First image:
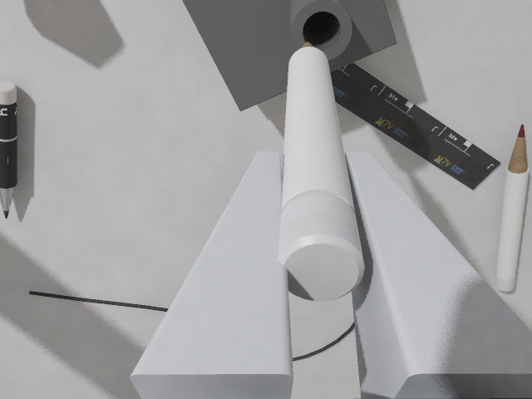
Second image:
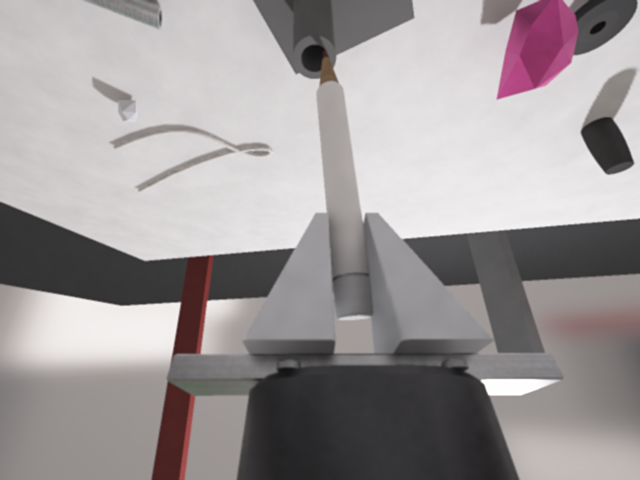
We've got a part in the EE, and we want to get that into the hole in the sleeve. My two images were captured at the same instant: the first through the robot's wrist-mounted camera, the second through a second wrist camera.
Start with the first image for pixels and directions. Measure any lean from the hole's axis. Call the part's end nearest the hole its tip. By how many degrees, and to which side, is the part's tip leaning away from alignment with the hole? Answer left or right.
2 degrees, right
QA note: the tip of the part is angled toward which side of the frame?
Right
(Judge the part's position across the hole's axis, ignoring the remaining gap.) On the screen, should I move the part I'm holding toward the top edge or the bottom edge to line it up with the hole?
top
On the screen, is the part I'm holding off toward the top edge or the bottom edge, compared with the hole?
bottom
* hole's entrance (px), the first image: (321, 31)
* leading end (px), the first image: (307, 42)
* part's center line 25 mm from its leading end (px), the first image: (308, 60)
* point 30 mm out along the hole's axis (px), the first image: (328, 52)
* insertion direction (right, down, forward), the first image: [0.02, -0.54, 0.84]
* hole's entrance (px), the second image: (314, 58)
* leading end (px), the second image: (325, 51)
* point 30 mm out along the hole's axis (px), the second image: (316, 97)
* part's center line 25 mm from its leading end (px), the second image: (328, 83)
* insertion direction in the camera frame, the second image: [-0.03, -0.92, 0.38]
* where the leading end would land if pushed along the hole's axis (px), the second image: (325, 50)
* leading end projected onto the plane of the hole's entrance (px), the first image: (307, 42)
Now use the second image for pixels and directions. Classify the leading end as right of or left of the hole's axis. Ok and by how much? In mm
5.9 mm right
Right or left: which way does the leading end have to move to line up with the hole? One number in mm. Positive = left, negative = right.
5.9
